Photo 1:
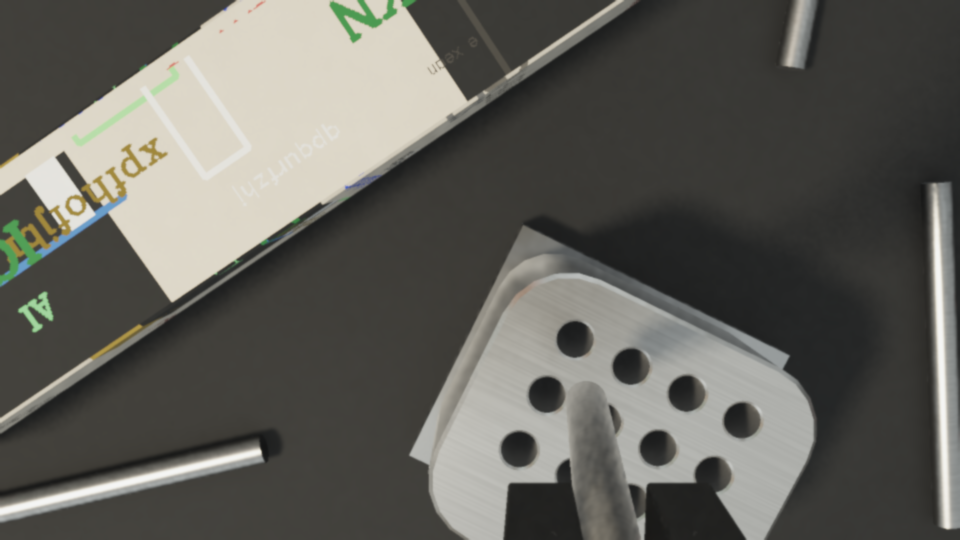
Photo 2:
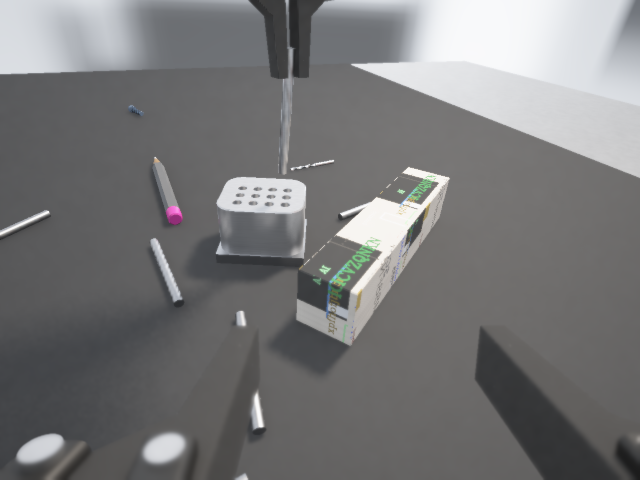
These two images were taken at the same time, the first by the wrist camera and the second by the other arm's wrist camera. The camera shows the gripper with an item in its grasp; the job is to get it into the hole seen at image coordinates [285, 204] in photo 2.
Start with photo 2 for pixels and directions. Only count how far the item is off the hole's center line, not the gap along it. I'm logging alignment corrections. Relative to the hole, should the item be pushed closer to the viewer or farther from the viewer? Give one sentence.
It should be pushed closer to the viewer.
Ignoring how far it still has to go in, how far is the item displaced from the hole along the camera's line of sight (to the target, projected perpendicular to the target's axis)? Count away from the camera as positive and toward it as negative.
+5.2 mm
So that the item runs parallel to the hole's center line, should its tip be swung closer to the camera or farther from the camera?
farther
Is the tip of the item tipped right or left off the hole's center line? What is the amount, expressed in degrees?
left, 3 degrees
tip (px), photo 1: [586, 401]
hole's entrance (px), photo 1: [575, 339]
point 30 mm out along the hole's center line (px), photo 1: [595, 379]
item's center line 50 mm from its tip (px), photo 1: [606, 526]
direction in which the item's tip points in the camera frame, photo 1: [0.07, -0.12, 0.99]
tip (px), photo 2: [282, 172]
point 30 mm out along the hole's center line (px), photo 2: [285, 162]
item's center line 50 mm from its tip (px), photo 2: [287, 92]
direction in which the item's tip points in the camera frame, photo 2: [-0.11, 0.84, 0.53]
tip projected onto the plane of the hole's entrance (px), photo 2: [282, 200]
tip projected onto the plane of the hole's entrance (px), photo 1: [573, 371]
